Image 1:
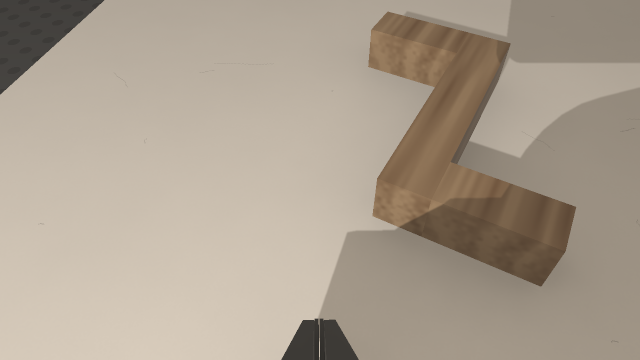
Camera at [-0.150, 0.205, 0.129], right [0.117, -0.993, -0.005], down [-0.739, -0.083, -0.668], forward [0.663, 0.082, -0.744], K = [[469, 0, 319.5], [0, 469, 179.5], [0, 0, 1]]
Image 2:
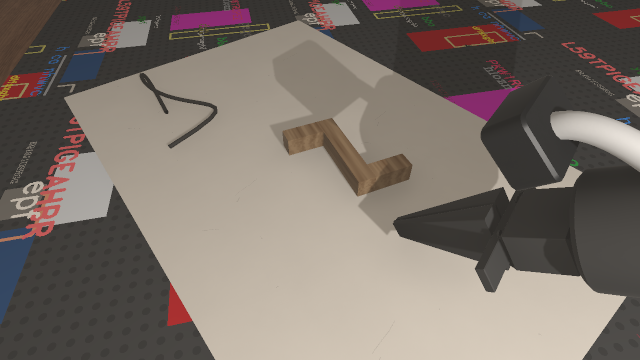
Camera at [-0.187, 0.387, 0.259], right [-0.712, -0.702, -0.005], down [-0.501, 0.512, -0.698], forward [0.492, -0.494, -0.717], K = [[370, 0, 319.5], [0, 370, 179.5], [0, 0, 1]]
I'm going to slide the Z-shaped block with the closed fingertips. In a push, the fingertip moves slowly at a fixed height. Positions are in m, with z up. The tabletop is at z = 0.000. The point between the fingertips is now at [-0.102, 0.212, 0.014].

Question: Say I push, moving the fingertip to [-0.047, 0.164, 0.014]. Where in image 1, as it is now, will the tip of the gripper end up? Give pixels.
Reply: [486, 194]

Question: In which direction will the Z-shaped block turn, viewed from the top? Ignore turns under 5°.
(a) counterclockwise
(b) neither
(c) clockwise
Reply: a

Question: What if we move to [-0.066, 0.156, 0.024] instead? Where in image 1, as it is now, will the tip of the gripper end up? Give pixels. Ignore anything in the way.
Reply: [535, 225]

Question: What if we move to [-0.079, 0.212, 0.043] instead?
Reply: [329, 202]

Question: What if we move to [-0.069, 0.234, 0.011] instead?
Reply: [260, 236]
